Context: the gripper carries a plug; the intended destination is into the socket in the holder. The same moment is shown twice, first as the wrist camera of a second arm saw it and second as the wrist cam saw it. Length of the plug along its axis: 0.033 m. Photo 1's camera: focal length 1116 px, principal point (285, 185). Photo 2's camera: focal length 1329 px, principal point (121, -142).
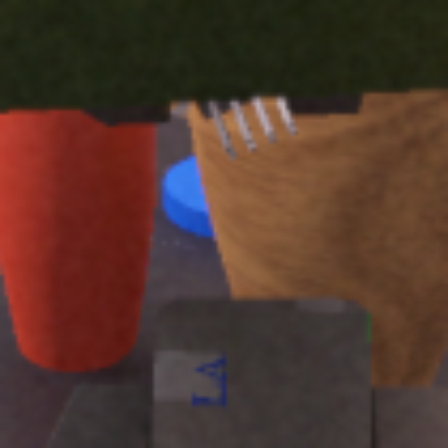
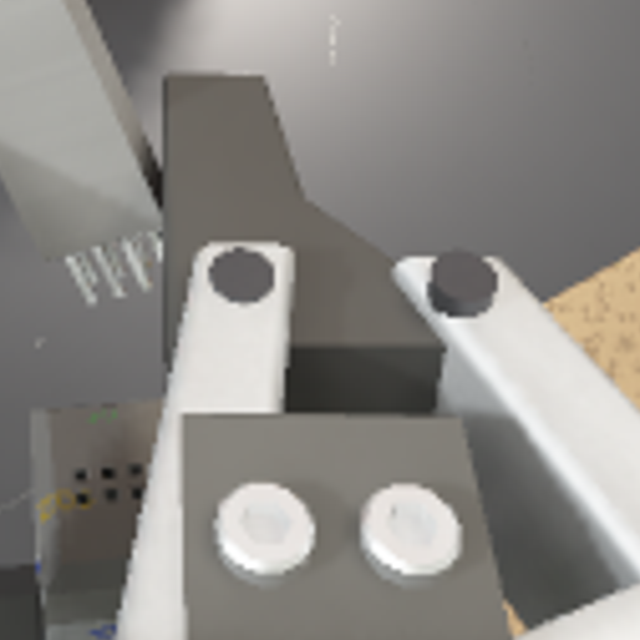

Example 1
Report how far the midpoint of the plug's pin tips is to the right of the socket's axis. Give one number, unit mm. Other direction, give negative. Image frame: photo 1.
+1.5

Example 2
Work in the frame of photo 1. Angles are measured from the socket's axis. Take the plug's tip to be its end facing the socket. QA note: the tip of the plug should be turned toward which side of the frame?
Left

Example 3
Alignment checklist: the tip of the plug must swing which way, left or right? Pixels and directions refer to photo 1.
left

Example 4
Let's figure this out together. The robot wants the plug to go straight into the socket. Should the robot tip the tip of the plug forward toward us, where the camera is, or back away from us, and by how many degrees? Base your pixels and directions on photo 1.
Back away from us, 6 degrees.

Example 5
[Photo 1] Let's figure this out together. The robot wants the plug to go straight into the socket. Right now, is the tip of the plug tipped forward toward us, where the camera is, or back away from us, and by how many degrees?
Forward toward us, 6 degrees.

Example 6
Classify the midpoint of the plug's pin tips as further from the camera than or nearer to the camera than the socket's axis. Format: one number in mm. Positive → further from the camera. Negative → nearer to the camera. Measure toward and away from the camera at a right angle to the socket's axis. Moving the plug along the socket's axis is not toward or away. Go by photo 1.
+3.8

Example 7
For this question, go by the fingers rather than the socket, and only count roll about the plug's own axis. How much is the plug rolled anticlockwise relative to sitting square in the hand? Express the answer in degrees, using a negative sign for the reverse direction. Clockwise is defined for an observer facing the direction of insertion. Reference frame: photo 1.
-1
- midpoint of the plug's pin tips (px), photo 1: (261, 141)
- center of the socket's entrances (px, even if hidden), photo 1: (244, 312)
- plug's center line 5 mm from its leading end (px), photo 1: (247, 106)
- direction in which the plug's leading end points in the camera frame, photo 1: [0.34, 0.87, -0.36]
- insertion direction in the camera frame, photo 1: [-0.01, 0.95, -0.30]
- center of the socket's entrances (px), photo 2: (123, 482)
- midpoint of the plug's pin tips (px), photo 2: (134, 279)
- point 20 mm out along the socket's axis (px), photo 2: (125, 321)
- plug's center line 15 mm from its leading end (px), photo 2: (71, 149)
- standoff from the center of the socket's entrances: 21.0 mm
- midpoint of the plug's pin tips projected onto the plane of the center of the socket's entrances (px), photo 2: (131, 446)
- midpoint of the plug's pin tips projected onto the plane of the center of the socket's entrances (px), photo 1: (257, 318)
